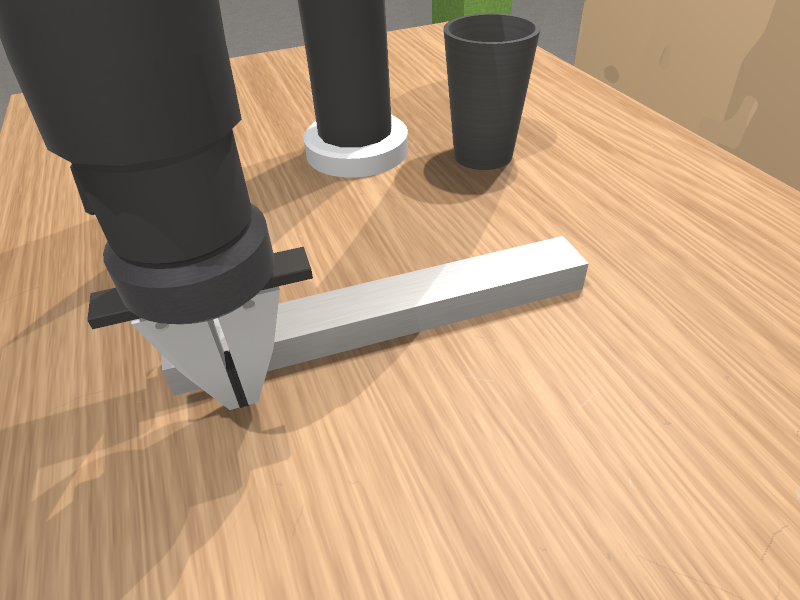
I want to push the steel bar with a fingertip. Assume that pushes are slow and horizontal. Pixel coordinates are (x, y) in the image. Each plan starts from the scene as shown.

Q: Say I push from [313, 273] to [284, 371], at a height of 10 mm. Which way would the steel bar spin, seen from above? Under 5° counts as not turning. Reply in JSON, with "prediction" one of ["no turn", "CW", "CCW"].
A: {"prediction": "CCW"}

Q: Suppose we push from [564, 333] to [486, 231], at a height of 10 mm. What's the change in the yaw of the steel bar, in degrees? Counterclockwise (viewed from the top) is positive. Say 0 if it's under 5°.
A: 27

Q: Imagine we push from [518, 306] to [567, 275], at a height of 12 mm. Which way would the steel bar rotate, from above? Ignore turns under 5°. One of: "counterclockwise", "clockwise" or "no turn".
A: no turn

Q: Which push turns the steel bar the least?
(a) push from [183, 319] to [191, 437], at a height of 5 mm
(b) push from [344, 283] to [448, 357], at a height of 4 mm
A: (b)

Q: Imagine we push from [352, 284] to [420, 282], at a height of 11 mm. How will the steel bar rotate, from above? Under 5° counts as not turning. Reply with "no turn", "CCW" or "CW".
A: no turn

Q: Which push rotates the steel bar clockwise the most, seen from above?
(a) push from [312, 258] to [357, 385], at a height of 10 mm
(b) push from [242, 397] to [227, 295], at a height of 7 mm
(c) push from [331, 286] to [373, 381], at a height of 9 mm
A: (b)
